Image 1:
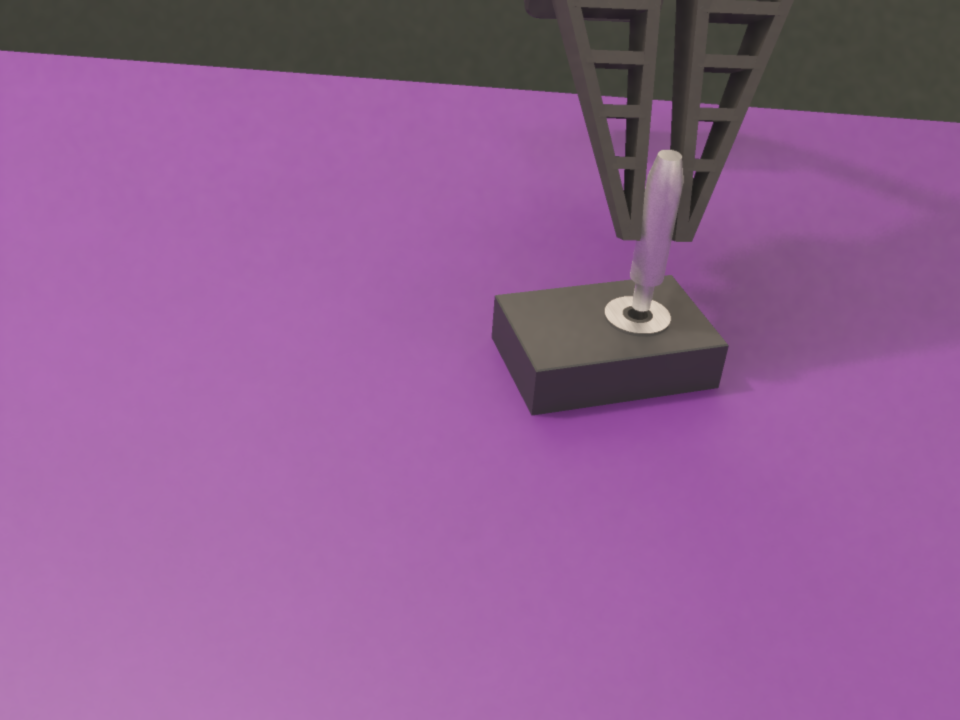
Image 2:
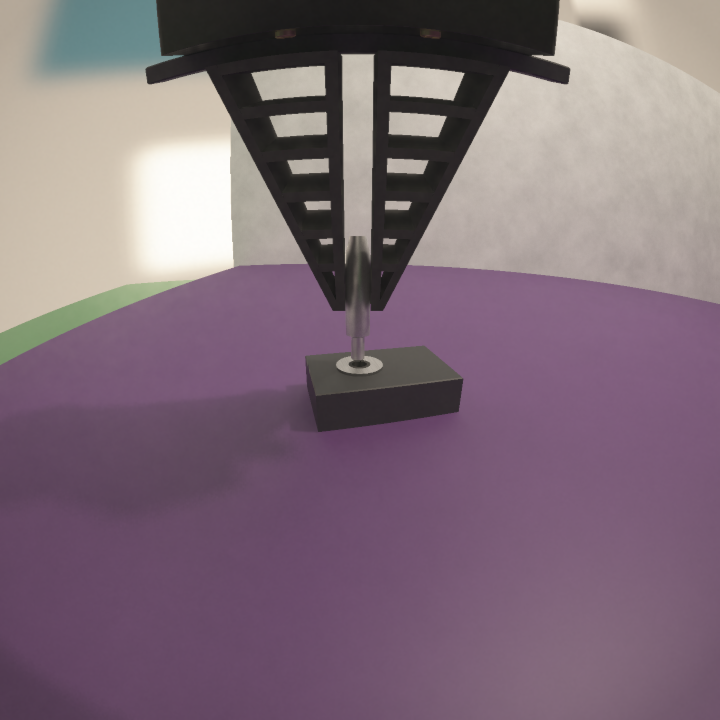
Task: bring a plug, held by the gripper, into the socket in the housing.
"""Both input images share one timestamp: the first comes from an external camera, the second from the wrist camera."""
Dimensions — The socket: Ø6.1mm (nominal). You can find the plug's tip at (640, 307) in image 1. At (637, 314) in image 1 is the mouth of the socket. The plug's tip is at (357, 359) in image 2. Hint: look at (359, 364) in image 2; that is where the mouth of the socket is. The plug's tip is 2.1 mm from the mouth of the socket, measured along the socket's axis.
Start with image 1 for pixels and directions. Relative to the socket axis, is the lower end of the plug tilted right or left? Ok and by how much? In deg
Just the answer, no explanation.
left, 1°
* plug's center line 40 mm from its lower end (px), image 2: (357, 261)
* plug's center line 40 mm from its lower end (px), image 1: (663, 188)
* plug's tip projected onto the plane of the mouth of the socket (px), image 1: (639, 313)
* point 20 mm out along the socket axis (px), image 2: (359, 317)
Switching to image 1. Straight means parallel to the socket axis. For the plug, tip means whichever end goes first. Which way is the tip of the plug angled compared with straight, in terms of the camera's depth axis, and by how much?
Away from the camera, 2°
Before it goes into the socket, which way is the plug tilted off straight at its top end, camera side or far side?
Camera side
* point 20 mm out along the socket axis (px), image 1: (647, 255)
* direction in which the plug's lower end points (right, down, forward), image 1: [-0.06, 0.78, 0.63]
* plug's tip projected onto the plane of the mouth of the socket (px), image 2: (357, 364)
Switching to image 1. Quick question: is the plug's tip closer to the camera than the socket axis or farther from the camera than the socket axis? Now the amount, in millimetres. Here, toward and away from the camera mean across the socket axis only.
farther, 0.5 mm
